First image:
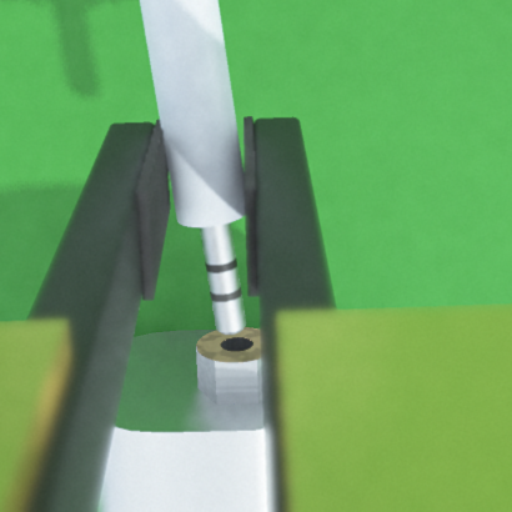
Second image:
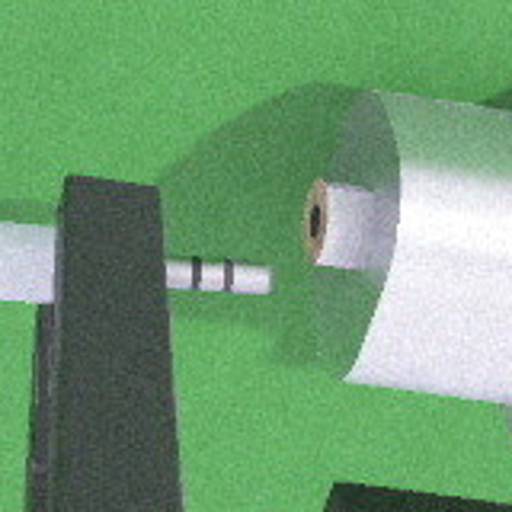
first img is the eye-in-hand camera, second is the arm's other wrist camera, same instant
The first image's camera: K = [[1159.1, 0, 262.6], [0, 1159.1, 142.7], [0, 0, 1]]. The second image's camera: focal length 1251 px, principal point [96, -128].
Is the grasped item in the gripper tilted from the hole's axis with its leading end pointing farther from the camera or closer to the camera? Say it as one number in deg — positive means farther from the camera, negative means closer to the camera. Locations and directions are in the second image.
-4.5
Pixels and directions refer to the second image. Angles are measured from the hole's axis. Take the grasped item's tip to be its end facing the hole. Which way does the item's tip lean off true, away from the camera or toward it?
Toward
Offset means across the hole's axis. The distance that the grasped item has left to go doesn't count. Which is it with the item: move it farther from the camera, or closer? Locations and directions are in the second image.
Move it farther from the camera, 8.1 mm.
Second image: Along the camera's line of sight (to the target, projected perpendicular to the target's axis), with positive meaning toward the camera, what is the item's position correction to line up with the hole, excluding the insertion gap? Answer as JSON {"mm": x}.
{"mm": -8.1}
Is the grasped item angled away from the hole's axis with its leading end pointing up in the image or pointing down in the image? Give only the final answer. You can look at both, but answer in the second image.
Up
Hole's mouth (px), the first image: [236, 344]
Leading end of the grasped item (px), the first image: [231, 330]
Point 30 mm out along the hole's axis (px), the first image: [227, 110]
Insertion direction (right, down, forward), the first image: [0.03, 0.96, 0.27]
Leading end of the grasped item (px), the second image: [269, 277]
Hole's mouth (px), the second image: [315, 220]
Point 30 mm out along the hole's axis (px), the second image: [64, 183]
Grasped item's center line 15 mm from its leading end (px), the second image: [133, 269]
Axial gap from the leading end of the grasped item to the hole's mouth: 6.9 mm
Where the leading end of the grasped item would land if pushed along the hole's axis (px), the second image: [330, 286]
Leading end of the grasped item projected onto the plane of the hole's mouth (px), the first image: [234, 385]
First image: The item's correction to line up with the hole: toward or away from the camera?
Away
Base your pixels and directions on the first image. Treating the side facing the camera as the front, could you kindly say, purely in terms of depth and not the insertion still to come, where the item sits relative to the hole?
In front of it
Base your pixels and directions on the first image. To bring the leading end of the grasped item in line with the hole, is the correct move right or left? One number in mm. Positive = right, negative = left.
0.5
